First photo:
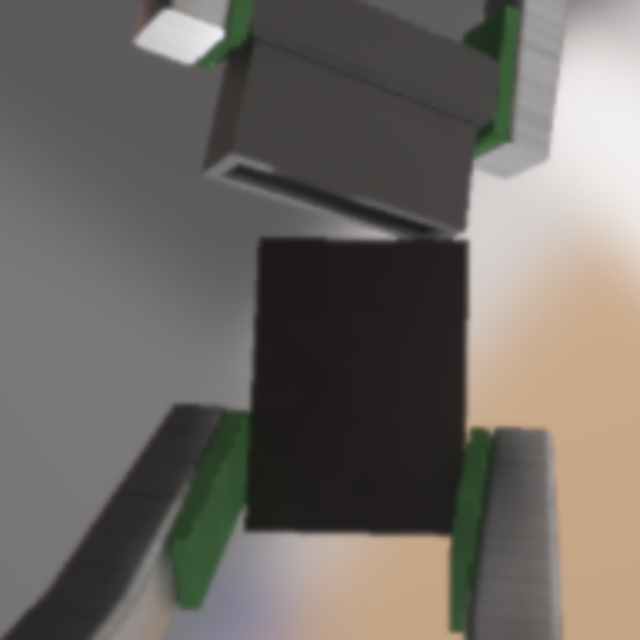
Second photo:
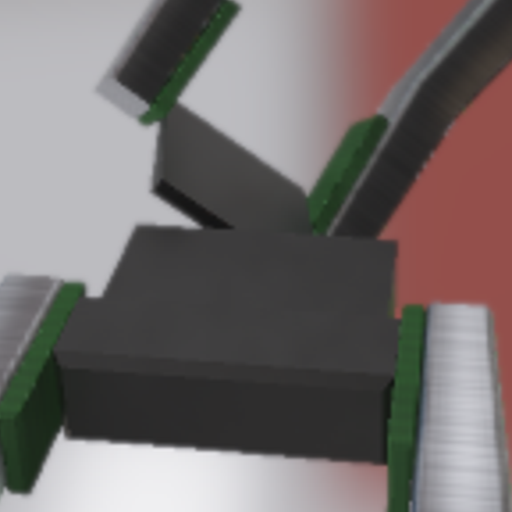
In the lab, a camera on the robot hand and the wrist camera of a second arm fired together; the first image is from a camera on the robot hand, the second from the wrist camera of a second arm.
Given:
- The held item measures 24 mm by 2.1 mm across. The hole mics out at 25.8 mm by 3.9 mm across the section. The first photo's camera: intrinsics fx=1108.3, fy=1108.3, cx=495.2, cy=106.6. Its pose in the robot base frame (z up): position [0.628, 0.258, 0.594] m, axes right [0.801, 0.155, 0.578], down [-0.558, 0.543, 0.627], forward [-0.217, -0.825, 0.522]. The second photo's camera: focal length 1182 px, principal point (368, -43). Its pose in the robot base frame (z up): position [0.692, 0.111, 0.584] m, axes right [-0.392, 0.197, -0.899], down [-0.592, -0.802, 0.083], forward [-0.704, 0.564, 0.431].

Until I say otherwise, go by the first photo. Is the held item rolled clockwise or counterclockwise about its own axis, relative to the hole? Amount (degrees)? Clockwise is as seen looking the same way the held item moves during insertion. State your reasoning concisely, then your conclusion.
Across its leading end, its midline runs from (260, 237) to (469, 239)
Matched to the hole, that would run from (266, 233) to (452, 242)
So it's rolled about 38° counterclockwise
Final answer: Counterclockwise, 38°
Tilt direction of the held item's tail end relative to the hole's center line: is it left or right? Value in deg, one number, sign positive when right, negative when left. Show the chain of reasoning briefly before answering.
Leading end at (364, 238)
30 mm back along its center line: (355, 514)
If it were straight, that would be at (325, 516)
The difference has a component of 31.8 px right
At about 9.53 px/mm, that's 31.8 / 9.53 = 3.3 mm
Its tail end leans asin(3.3 / 30) = 6° that way, so its leading end points left
Final answer: +6
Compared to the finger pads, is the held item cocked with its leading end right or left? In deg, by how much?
Left, 3°
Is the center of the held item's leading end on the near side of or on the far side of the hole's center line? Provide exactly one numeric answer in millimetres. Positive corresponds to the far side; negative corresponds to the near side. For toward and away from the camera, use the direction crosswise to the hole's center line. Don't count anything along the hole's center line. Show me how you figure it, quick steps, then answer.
The first photo: leading end at (364, 238), hole at (338, 204)
The second photo: leading end at (239, 242), hole at (266, 261)
Let g be the gap along the axis, d the offset away from the first photo's camera, and s the offset to the right in the first photo
s ≈ 3.5 mm
In the first photo it looks 3.4 mm out along the axis: 0.93 g + 0.36 d - 0.01 s = 3.4
In the second photo it looks 1.2 mm out along the axis: 0.62 g - 0.77 d + 0.16 s = 1.2
Solving: g = 3.1 mm, d = 1.6 mm
Final answer: +1.6
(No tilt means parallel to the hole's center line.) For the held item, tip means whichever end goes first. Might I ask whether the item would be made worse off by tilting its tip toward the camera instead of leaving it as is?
Yes
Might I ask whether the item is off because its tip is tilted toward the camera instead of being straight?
Yes
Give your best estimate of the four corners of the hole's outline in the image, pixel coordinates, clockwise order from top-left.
(226, 175), (241, 165), (441, 231), (424, 238)
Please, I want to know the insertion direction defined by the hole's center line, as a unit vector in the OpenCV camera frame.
[0.08, -0.89, 0.45]
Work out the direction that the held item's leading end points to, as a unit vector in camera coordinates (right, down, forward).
[0.01, -0.99, 0.17]
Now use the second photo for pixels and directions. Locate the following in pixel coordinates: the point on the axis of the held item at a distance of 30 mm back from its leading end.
(233, 153)
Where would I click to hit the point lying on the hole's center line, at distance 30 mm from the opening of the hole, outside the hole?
(305, 126)
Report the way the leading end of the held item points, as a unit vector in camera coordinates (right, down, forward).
[0.13, 0.19, -0.97]
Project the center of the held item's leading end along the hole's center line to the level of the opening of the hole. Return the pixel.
(233, 258)
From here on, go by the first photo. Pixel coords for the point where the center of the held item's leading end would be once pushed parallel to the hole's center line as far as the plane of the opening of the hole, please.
(368, 213)
